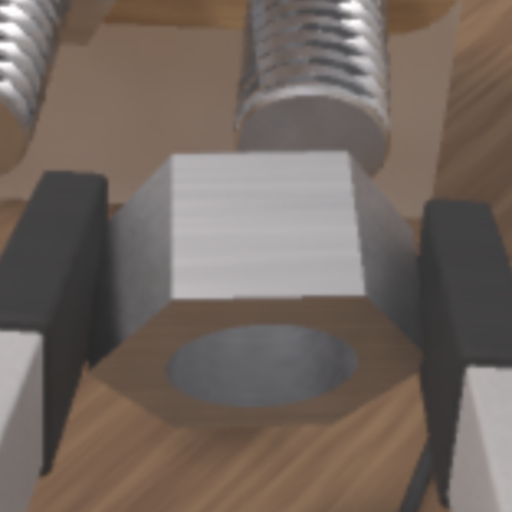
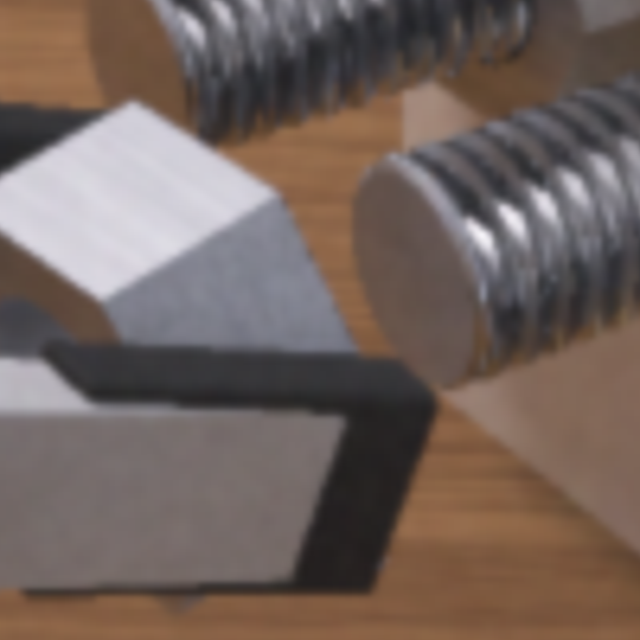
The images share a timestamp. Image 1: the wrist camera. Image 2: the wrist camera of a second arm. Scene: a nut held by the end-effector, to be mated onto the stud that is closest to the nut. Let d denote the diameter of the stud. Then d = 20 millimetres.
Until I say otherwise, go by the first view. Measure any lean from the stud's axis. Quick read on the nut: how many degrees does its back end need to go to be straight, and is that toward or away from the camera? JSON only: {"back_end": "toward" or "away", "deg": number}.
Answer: {"back_end": "toward", "deg": 9}
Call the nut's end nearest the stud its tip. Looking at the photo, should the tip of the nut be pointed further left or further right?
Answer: It should be pointed further right.
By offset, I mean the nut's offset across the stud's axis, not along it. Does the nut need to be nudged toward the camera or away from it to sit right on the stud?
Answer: Toward it
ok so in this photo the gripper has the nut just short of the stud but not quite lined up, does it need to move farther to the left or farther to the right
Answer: farther to the right
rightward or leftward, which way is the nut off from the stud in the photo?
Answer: leftward
